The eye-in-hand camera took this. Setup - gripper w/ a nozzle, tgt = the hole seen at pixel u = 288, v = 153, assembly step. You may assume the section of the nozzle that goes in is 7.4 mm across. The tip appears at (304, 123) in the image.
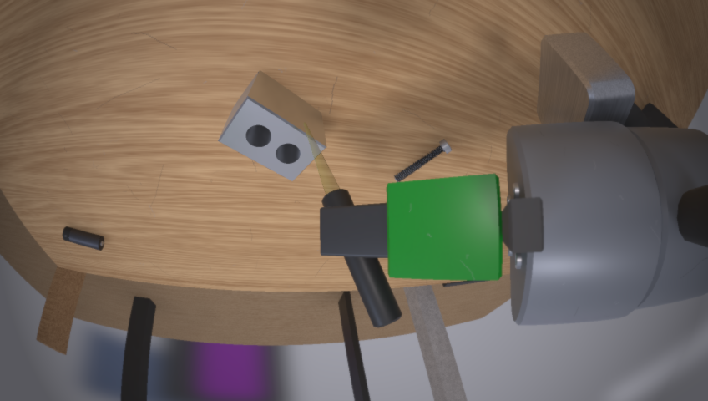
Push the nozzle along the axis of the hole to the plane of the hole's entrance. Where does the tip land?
(304, 122)
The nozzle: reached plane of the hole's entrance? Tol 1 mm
Yes
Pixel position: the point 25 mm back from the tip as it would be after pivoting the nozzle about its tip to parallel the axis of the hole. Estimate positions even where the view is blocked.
(305, 149)
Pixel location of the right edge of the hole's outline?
(300, 153)
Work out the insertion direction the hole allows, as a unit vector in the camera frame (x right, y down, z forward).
[-0.17, -0.74, 0.66]
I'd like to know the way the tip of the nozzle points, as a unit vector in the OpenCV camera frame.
[-0.38, -0.88, 0.28]
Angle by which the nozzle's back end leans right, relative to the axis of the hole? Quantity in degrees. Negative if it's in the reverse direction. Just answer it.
17
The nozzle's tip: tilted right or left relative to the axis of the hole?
Left
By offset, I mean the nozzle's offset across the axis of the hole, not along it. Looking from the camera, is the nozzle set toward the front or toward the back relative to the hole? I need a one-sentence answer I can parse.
It is set toward the front.
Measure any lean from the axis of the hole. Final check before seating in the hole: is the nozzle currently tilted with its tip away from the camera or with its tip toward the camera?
It is tilted with its tip 20° toward the camera.
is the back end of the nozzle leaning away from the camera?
yes
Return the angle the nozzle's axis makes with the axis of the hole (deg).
26
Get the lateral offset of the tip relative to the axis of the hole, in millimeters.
22.1
